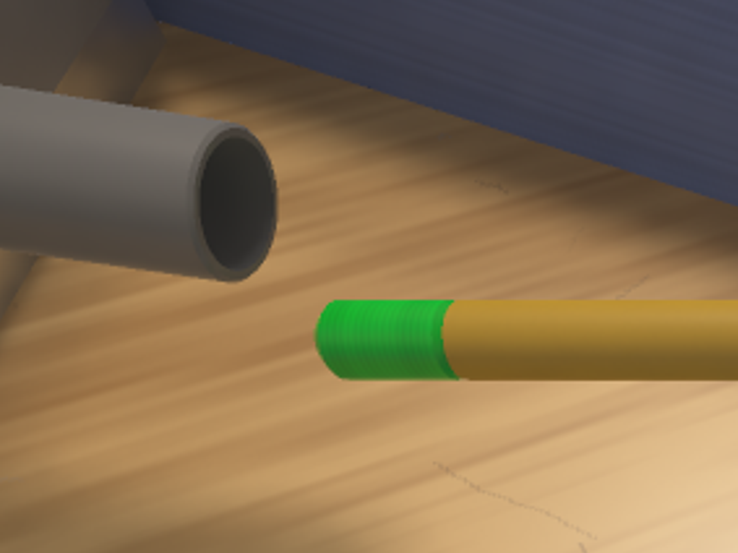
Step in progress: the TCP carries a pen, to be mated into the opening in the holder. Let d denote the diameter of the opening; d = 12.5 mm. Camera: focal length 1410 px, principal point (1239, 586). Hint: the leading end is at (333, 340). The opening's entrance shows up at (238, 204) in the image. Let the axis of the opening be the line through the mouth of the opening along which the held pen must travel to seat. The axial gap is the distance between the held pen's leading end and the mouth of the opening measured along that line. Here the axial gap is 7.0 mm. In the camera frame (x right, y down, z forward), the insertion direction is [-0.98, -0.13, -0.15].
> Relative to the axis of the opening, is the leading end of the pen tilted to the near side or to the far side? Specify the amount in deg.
Far side, 8°
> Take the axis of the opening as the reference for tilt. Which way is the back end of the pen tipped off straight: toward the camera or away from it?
The back end is tipped toward the camera.
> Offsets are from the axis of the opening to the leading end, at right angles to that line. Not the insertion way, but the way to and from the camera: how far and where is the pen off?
4.6 mm too far from the camera
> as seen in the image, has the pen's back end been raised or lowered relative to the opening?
it's been raised.
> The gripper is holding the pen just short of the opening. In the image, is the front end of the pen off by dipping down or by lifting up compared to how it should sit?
down
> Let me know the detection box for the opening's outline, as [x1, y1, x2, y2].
[199, 137, 273, 270]
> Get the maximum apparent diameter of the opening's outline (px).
134 px
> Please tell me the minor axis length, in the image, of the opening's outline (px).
74 px
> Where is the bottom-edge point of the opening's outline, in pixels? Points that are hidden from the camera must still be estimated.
(234, 270)
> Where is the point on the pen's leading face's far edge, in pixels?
(352, 341)
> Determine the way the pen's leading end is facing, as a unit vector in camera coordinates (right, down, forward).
[-1.00, 0.00, 0.00]
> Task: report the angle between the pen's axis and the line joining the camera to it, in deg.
58°
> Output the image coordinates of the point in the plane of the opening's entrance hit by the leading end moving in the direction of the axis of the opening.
(257, 329)
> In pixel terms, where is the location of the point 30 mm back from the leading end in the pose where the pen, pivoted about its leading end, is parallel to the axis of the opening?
(646, 384)
